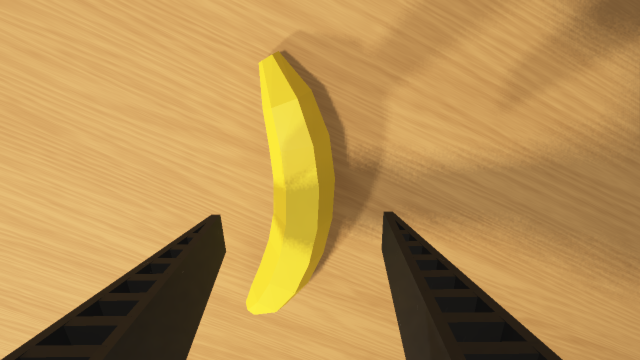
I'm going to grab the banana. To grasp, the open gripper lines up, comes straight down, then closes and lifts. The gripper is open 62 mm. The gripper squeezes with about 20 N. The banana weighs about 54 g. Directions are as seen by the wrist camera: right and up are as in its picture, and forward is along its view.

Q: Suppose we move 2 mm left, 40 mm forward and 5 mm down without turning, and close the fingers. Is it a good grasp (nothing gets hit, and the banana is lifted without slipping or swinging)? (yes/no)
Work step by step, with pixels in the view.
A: Open fingertips: (242, 230) and (364, 228)
Their height above the table: 9 mm
Way in: clear.
The fingers overlap it by 16 mm from their tips.
Width at the pads: 32 mm
Once gripped, the pads press on it head-on.
Weight: about 54 g
Center of mass: (292, 212), 13 mm horizontally from the middle of where it's gripped
The pads can hold that.
Answer: yes
